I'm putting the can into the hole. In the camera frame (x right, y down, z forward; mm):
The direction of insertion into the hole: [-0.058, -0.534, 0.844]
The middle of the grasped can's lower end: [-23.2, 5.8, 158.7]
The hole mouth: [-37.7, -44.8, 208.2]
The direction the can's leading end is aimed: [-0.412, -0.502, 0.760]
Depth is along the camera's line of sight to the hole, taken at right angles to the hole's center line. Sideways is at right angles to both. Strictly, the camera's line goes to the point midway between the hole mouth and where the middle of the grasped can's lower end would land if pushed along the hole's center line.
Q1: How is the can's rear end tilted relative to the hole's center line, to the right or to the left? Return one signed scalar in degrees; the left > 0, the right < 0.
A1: -21

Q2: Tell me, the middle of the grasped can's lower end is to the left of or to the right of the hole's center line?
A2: right

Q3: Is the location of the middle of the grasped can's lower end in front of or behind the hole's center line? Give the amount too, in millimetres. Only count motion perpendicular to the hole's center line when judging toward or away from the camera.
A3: behind, 13.2 mm
